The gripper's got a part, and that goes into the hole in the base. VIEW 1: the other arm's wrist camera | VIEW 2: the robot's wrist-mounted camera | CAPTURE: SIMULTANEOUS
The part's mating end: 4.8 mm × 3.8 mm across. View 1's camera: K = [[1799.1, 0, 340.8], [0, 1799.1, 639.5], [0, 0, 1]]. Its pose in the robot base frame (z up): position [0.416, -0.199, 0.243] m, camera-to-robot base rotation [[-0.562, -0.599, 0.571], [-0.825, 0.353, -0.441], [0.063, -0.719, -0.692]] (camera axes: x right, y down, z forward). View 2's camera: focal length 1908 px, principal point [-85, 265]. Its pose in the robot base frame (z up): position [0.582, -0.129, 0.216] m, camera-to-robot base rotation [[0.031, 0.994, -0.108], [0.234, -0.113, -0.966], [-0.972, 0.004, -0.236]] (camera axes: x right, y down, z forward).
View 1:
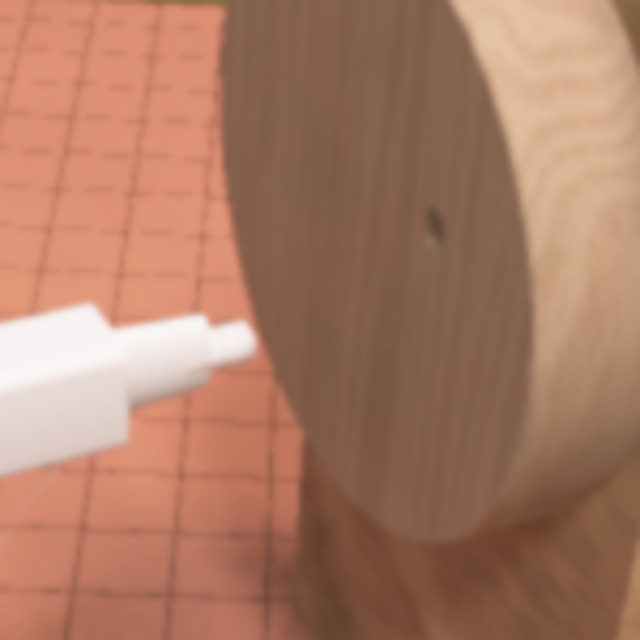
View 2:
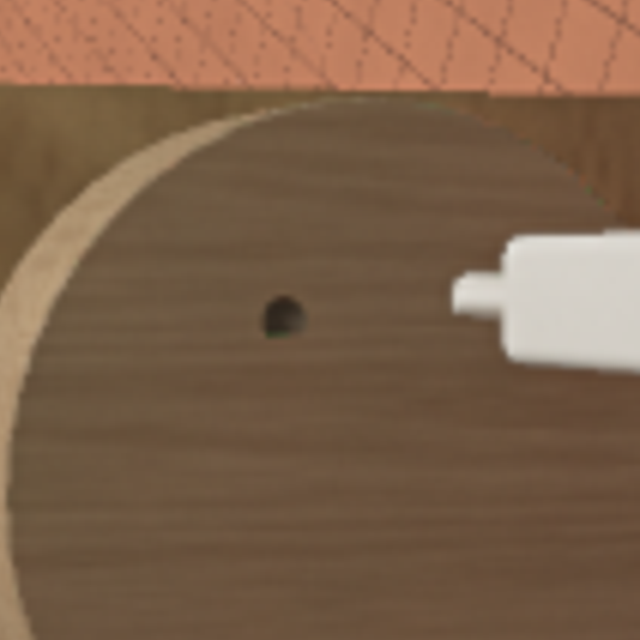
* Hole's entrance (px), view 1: [433, 229]
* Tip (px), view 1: [246, 341]
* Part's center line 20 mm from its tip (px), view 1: [90, 380]
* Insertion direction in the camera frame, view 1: [0.88, -0.29, 0.38]
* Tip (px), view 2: [472, 297]
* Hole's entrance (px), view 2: [284, 321]
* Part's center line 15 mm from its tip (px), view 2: [559, 299]
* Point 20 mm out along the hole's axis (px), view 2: [369, 326]
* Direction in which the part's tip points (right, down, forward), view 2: [-0.24, 0.00, 0.97]
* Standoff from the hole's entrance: 0.0267 m
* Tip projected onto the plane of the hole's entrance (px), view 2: [347, 295]
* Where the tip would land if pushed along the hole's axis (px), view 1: [438, 293]
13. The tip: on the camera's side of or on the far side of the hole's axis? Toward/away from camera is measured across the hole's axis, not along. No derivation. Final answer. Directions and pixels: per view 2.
Far side
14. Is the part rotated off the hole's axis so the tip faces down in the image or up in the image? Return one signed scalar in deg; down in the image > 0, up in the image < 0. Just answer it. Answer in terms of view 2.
0.0
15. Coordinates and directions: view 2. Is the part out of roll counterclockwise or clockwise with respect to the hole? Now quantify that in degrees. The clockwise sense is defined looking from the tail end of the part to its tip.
Unclear from this view: probably between 7.0° clockwise and 26.0° counterclockwise. A closer look or another angle would help.
